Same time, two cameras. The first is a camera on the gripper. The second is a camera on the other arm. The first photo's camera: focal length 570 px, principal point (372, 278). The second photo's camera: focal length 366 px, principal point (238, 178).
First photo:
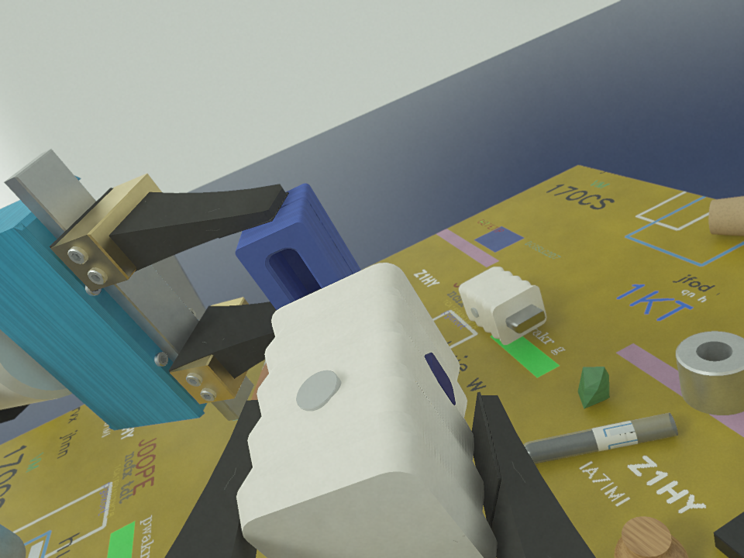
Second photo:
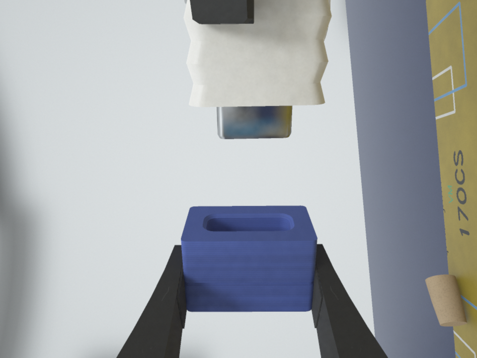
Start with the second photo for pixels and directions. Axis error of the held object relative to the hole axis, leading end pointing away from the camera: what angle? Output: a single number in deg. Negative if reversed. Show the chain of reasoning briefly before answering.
If it were straight, the held object would be seen about 75° from end-on
It's seen about 75° from end-on
Its tail end leans 75 - 75 = 0°
Answer: 0
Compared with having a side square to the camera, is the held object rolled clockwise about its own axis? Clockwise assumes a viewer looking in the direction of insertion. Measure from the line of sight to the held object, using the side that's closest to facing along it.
no
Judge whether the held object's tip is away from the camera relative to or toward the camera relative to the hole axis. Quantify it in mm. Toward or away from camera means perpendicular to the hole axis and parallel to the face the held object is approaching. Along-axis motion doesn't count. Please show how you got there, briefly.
The second photo: leading end at (254, 135), hole at (248, 221)
The first photo: leading end at (368, 312), hole at (301, 286)
Let g be the gap along the axis, d the offset away from the second photo's camera, and s the offset to the right in the second photo
s ≈ 1.6 mm
In the second photo it looks 26.6 mm out along the axis: 0.88 g + 0.48 d = 26.6
In the first photo it looks 16.5 mm across the axis (right is positive): 0.82 d + 0.57 s = 16.5
Solving: g = 19.9 mm, d = 19.0 mm
Answer: 19.0 mm away
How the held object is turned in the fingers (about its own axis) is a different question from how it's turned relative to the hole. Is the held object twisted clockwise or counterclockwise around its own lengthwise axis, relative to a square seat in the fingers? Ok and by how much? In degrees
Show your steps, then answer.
Across its leading end, its midline runs from (219, 136) to (288, 134)
Square in the fingers, that would run from (223, 132) to (286, 139)
So it's rolled about 28° counterclockwise
Answer: 28° counterclockwise
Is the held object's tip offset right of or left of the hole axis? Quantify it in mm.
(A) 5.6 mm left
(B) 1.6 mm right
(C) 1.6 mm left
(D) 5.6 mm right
B
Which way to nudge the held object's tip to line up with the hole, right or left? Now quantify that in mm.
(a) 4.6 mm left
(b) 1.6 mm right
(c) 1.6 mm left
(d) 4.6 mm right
c
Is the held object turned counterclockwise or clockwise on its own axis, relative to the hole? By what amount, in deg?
2° counterclockwise
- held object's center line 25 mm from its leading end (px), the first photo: (370, 388)
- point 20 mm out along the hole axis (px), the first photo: (294, 334)
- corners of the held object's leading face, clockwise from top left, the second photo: (219, 133), (286, 132), (290, 137), (219, 139)
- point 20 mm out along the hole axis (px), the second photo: (248, 154)
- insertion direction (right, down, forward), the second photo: [0.01, 0.93, 0.37]
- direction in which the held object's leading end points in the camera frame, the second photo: [0.01, 0.93, 0.37]
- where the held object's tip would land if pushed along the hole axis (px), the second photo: (253, 194)
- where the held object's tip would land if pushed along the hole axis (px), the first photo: (367, 266)
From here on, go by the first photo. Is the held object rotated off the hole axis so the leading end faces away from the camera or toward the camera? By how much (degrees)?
0°
